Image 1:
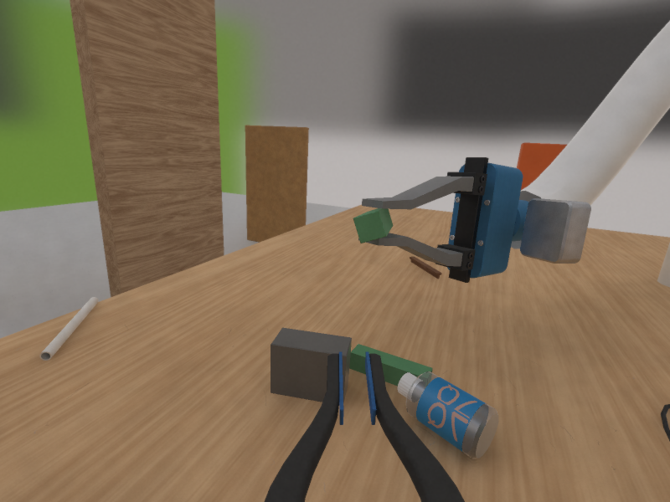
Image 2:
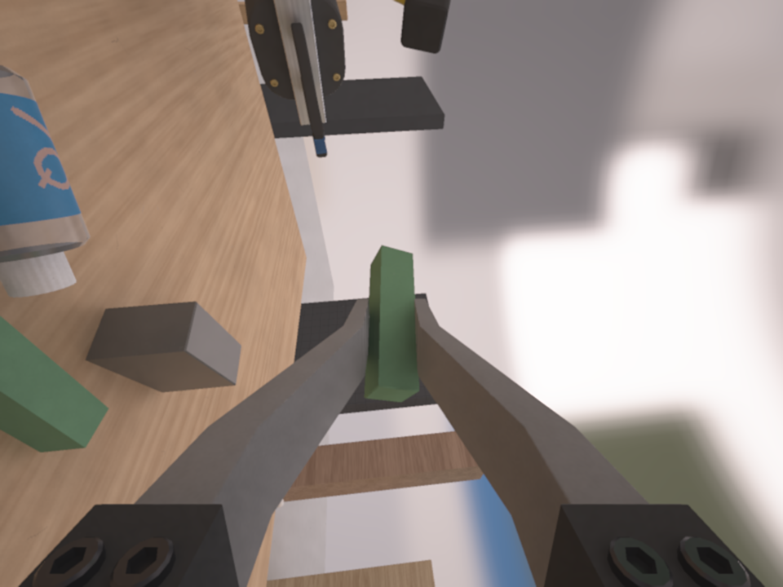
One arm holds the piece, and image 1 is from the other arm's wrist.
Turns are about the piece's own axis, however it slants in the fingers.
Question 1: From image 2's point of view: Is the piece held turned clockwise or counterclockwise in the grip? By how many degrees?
Clockwise, 22°
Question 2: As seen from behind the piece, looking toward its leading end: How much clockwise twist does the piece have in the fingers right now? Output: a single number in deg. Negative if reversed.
22
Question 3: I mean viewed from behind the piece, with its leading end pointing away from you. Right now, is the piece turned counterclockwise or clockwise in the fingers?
Clockwise
